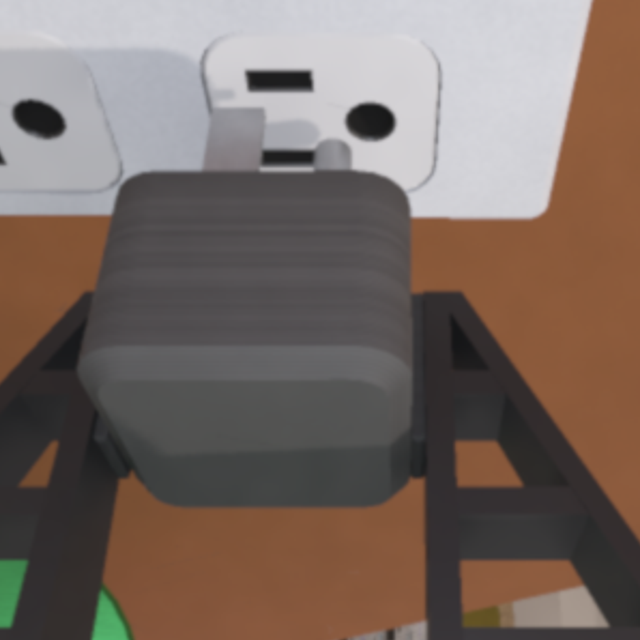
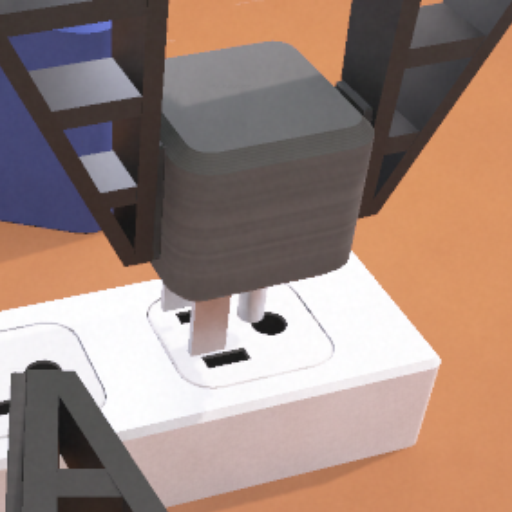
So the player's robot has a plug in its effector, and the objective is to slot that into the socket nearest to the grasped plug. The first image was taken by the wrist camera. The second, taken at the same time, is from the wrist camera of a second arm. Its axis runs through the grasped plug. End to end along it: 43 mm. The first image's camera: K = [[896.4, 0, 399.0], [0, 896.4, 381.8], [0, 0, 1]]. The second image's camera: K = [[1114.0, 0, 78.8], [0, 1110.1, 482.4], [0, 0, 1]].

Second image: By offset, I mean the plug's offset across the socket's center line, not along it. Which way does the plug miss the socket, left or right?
left
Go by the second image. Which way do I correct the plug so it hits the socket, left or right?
right
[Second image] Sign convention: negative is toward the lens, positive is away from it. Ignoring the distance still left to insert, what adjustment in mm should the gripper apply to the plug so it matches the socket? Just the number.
3.3
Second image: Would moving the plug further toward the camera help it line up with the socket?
No
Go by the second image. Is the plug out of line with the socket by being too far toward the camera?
Yes
